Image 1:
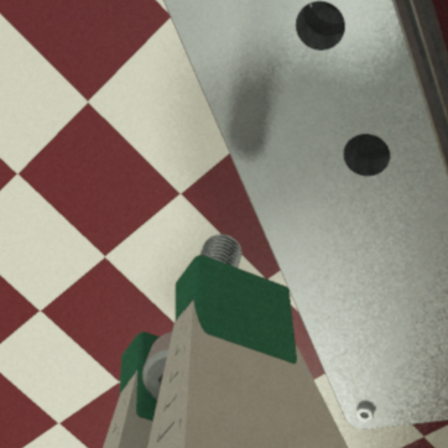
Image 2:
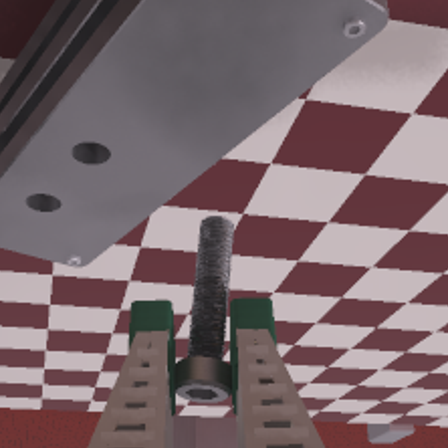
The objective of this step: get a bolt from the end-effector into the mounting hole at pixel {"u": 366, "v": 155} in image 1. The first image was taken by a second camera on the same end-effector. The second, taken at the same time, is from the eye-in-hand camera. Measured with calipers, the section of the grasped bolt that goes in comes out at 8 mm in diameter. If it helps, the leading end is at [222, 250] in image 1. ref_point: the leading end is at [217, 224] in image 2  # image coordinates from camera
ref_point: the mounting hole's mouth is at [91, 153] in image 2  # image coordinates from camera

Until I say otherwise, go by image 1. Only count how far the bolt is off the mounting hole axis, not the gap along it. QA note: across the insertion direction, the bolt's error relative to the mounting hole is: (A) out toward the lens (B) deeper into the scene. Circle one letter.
B

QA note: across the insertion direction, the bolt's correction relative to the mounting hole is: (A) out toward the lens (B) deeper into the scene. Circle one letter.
A

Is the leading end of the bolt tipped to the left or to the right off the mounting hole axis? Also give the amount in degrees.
Left, 5.1 degrees
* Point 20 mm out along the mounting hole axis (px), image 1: [348, 208]
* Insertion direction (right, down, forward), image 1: [0.29, -0.58, 0.76]
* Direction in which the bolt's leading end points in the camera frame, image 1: [0.18, -0.56, 0.81]
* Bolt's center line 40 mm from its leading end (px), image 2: [202, 385]
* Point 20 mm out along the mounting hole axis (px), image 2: [87, 232]
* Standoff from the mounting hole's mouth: 11.9 mm
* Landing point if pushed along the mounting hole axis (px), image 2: [216, 180]
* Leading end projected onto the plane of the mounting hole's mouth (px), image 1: [238, 219]

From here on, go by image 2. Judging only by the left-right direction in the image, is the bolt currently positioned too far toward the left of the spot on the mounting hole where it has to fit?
No

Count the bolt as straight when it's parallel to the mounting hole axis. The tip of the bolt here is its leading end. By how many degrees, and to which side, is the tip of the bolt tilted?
5.9° to the right
